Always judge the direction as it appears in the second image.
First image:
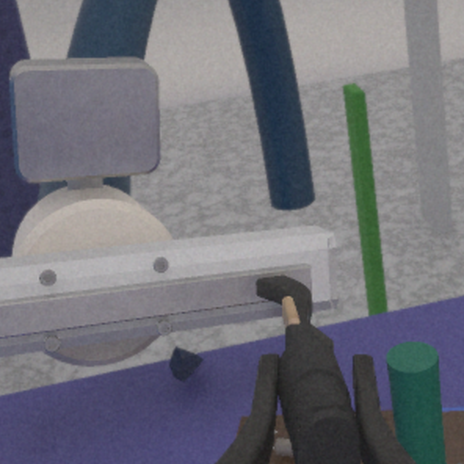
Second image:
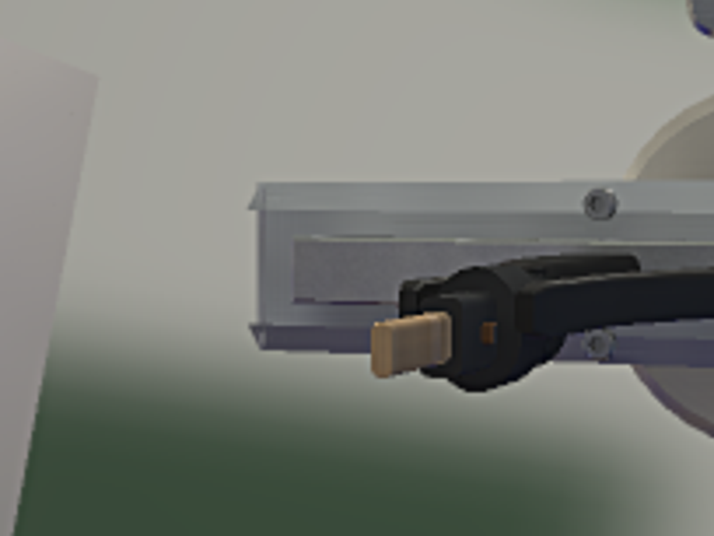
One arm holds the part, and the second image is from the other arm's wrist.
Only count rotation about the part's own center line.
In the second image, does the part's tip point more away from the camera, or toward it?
toward

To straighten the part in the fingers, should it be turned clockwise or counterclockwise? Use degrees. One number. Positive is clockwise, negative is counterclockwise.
0
